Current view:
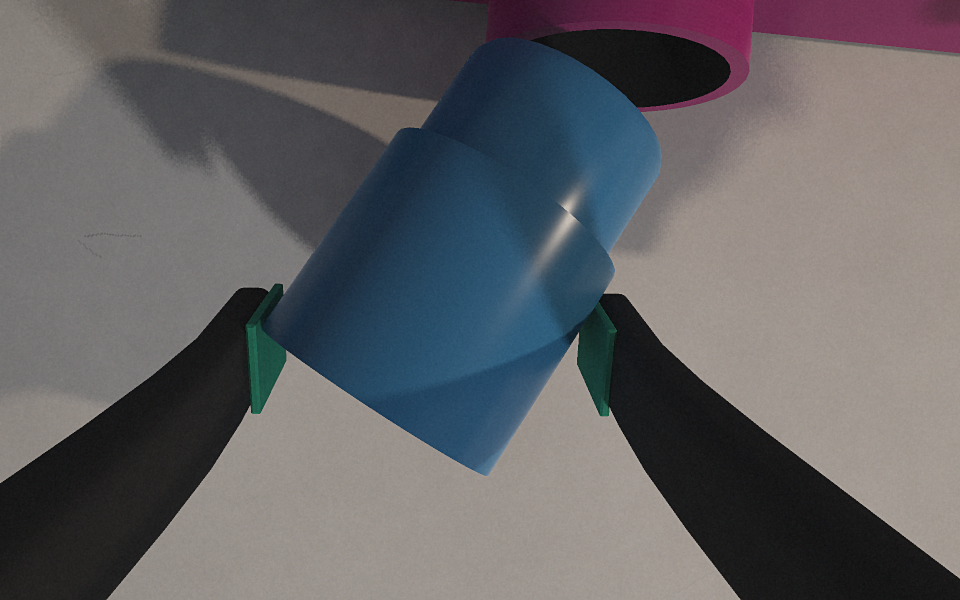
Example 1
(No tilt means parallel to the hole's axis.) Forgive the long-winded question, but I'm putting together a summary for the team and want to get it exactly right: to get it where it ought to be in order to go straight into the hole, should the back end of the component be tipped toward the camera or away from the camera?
Away
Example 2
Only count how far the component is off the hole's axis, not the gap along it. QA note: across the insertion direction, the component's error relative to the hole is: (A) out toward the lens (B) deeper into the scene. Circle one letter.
A
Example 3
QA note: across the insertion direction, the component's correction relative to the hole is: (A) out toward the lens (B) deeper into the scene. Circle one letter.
B
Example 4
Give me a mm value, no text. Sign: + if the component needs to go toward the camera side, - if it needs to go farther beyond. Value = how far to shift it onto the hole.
-6.4
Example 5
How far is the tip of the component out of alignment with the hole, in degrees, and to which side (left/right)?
27 degrees, right
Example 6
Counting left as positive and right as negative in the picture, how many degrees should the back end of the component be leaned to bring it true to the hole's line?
-27°
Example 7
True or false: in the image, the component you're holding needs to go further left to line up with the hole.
False
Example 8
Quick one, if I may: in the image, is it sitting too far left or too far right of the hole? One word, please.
left
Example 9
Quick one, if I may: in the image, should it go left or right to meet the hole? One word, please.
right
